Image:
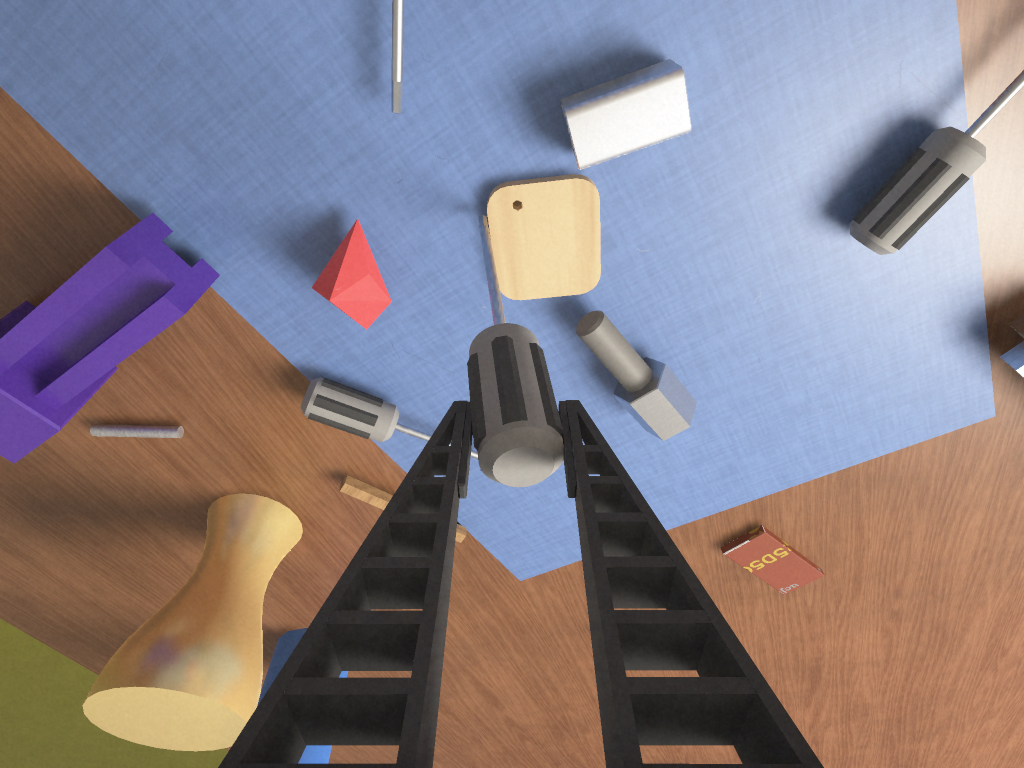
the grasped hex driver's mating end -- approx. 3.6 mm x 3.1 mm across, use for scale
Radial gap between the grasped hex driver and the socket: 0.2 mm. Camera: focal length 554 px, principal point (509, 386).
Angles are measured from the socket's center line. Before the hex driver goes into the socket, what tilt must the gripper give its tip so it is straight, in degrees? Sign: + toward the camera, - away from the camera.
-3°
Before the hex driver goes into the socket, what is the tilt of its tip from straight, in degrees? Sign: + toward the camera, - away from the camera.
+3°
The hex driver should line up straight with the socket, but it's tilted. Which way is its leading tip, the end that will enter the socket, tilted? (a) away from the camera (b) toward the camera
b
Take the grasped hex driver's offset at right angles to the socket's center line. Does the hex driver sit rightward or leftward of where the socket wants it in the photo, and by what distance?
Leftward, 13.5 mm
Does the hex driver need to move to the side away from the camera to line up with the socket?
No
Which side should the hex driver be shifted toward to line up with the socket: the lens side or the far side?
the lens side
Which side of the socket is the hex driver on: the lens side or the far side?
the far side
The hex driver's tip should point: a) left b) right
b
